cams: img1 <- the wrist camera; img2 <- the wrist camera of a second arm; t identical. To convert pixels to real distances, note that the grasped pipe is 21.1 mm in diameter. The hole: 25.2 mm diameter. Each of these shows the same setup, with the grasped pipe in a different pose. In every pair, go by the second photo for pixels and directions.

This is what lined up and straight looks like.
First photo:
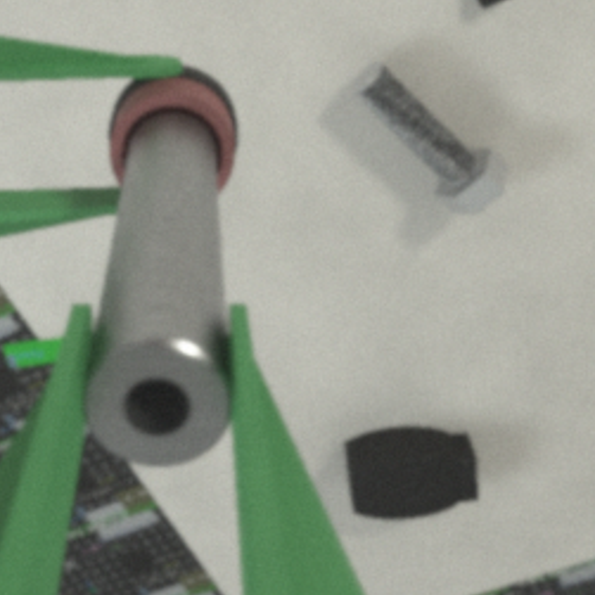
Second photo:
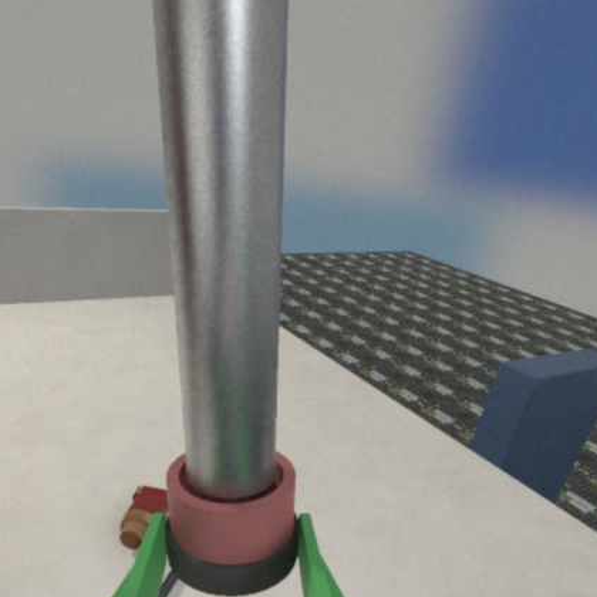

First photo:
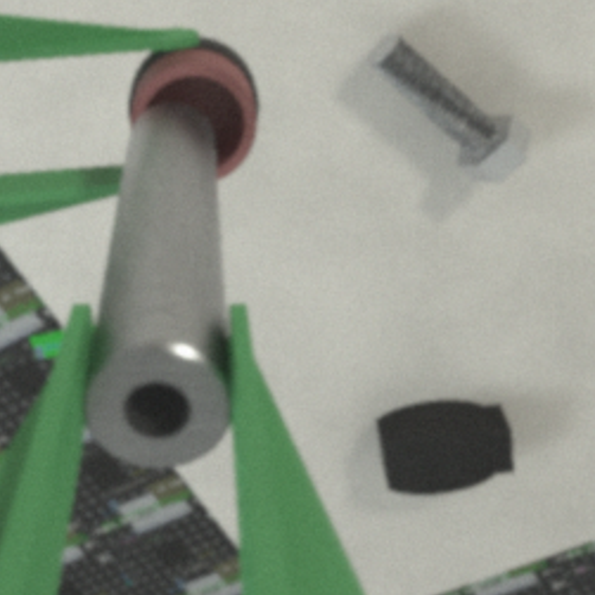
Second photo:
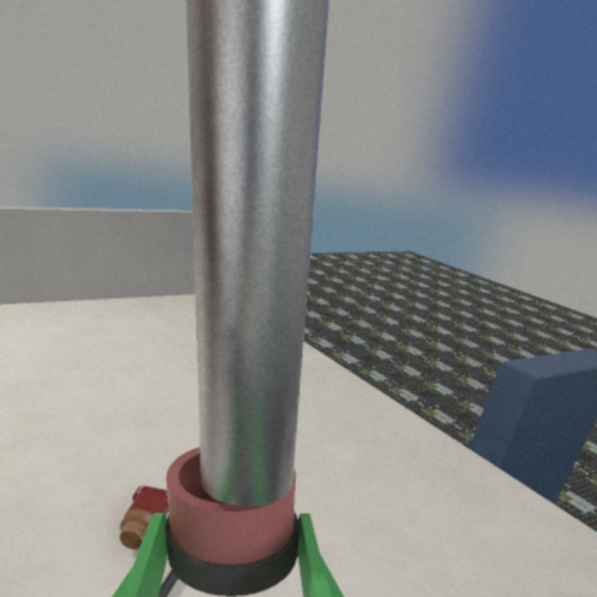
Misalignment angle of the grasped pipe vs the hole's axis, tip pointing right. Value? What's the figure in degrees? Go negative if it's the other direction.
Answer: -1
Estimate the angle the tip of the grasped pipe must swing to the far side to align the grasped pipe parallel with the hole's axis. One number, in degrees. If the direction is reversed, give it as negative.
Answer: 0
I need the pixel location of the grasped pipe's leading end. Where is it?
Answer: [247, 479]
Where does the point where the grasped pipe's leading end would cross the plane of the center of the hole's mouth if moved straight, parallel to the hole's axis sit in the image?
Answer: [247, 486]

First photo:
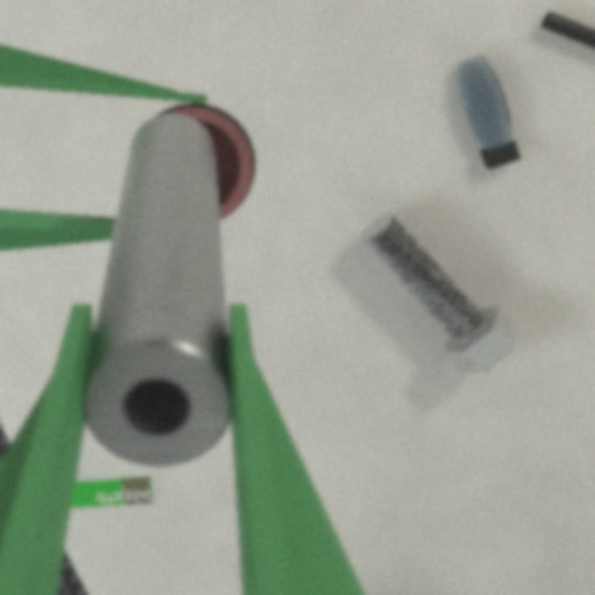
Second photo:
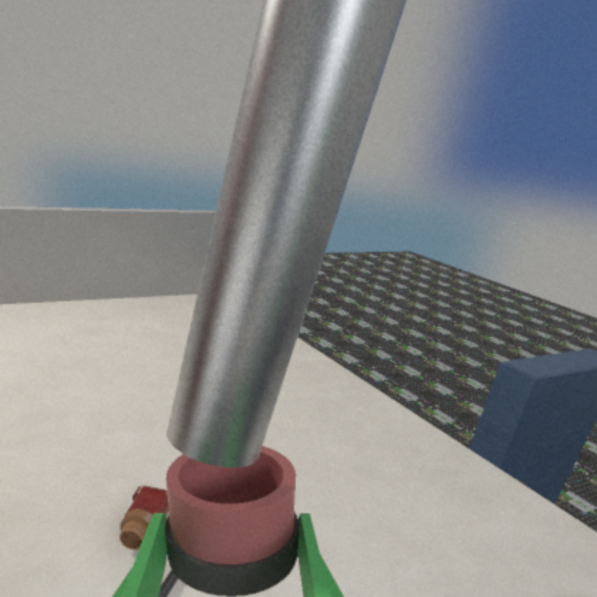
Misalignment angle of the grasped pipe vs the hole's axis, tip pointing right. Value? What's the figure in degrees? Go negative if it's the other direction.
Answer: -16
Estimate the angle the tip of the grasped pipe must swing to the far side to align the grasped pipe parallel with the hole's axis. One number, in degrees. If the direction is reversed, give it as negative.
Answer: 2
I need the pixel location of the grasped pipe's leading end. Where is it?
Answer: [213, 442]
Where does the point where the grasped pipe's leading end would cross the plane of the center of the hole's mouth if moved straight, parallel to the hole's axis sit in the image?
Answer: [215, 484]

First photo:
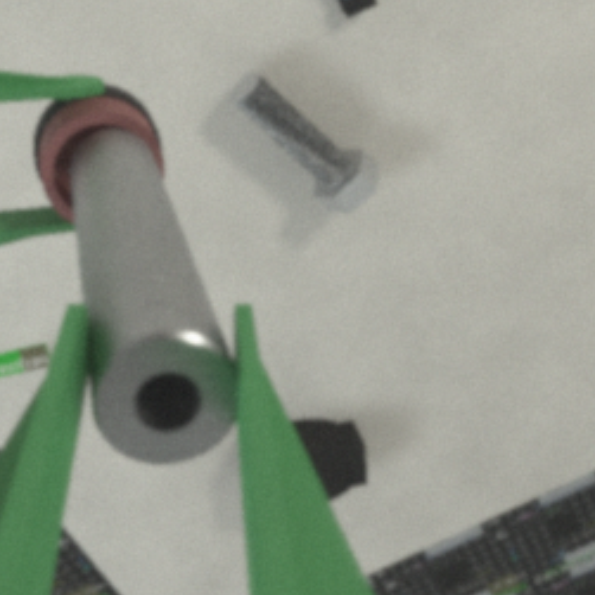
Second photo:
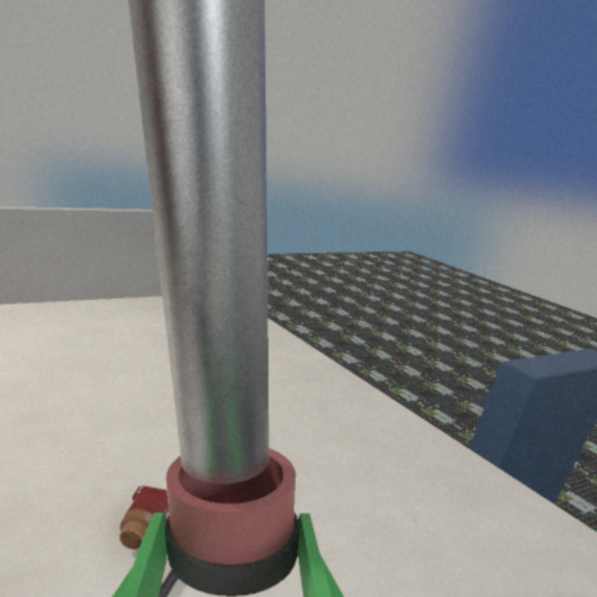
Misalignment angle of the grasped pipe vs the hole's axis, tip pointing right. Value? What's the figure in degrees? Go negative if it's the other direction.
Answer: 2
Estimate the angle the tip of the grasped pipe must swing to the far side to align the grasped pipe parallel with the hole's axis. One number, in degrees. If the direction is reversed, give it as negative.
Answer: -1
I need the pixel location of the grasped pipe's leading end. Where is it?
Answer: [225, 458]
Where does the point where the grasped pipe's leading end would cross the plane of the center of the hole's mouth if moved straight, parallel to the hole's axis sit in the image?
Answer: [225, 468]

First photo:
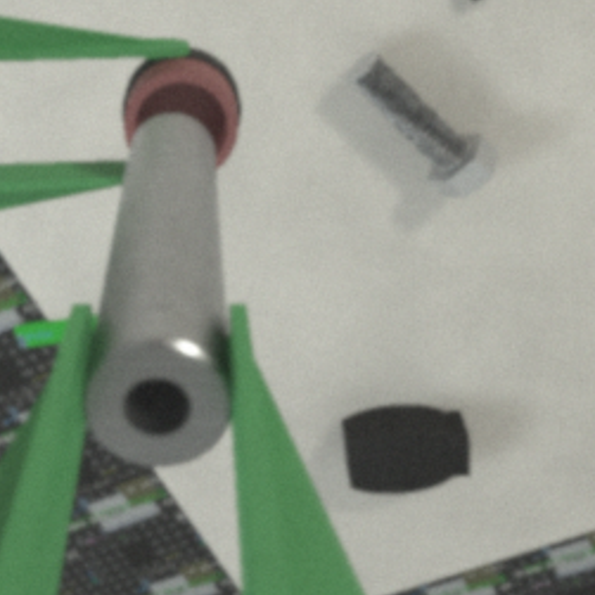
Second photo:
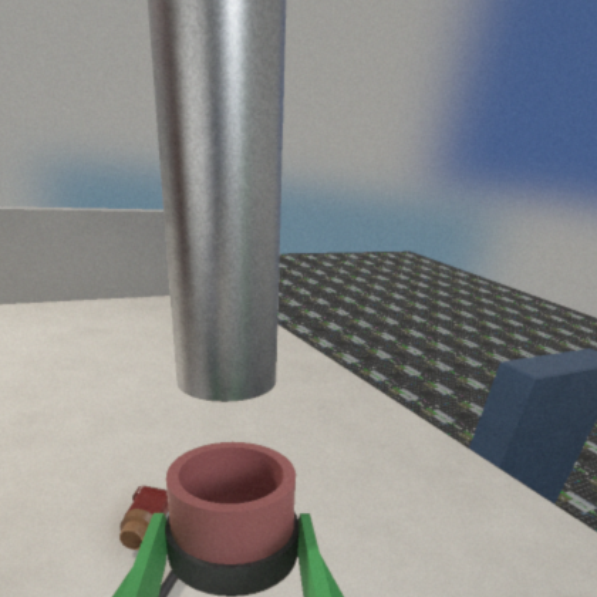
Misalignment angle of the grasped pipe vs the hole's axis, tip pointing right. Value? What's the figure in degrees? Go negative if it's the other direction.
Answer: 0
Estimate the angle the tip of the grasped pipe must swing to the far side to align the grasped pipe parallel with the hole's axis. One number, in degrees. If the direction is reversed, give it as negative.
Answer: 0
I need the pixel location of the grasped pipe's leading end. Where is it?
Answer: [226, 380]
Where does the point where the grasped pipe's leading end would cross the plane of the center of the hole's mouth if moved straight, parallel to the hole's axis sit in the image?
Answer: [229, 477]

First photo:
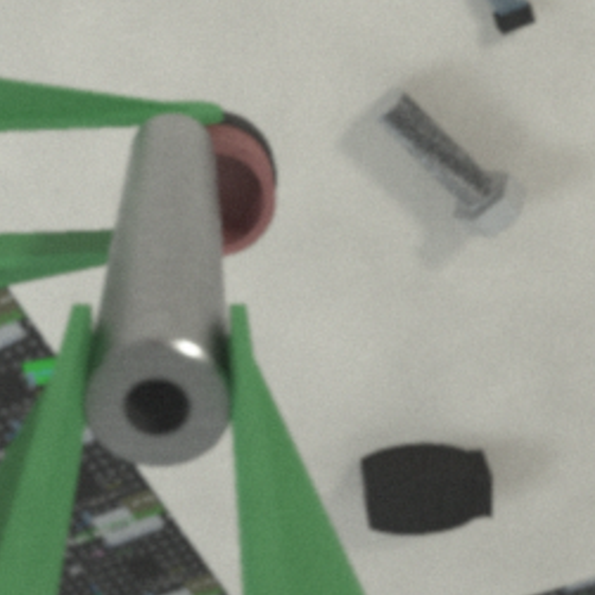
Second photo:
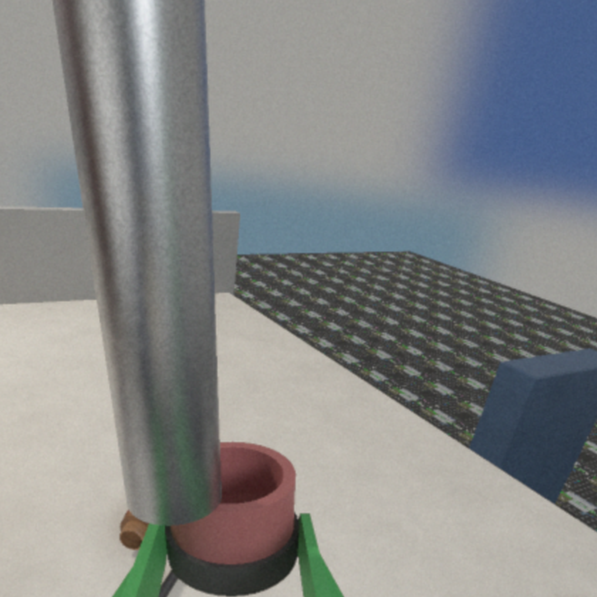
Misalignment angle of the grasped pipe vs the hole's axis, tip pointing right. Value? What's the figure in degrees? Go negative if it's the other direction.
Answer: 0
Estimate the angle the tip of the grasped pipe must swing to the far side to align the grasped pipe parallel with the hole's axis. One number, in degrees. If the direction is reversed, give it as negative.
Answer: 0
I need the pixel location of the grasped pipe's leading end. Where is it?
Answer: [174, 496]
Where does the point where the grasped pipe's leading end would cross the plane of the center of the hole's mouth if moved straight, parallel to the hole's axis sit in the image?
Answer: [174, 499]
